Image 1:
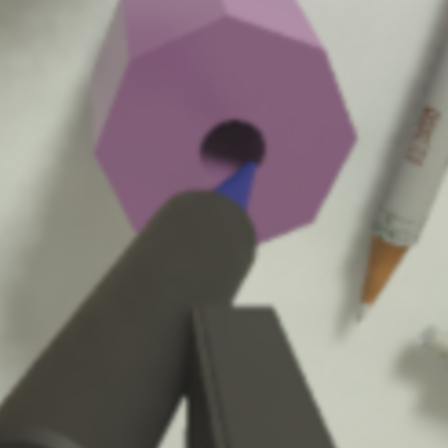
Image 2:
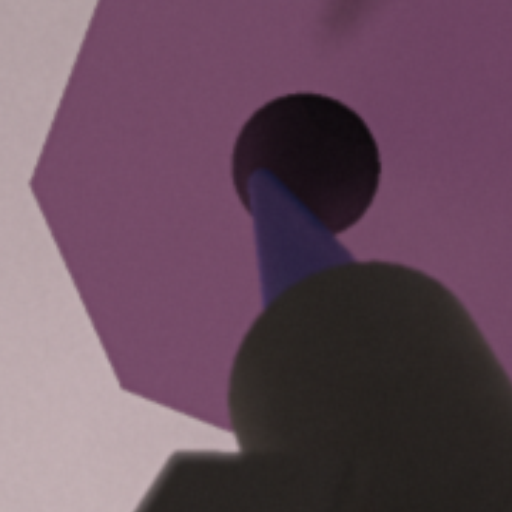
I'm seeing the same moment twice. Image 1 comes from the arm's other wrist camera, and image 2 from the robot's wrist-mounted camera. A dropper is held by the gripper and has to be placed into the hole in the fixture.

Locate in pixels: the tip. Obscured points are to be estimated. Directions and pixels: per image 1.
(250, 167)
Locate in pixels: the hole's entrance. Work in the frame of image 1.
(232, 150)
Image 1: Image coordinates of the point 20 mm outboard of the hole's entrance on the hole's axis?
(248, 204)
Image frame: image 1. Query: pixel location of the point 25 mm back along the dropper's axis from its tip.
(217, 218)
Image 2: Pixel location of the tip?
(261, 182)
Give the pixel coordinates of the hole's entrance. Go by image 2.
(306, 166)
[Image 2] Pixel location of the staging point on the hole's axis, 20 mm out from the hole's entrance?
(260, 235)
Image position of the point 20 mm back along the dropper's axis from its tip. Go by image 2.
(312, 289)
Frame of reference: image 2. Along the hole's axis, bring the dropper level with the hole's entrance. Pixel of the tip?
(276, 162)
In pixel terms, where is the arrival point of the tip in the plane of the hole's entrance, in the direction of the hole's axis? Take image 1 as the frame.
(245, 152)
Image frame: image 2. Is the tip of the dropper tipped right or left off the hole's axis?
left
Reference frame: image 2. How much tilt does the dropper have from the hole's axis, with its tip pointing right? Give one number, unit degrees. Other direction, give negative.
-19
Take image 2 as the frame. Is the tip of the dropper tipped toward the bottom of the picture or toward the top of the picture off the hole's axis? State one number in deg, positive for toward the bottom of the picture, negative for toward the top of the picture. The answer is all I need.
-7
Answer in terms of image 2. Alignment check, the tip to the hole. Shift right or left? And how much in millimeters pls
2 mm right
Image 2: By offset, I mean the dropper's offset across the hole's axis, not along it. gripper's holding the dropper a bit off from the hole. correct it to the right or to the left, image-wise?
to the right
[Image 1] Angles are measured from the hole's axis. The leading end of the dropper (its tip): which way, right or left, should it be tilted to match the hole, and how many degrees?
Left, 16°
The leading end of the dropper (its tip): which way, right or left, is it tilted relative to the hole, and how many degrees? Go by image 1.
Right, 16°
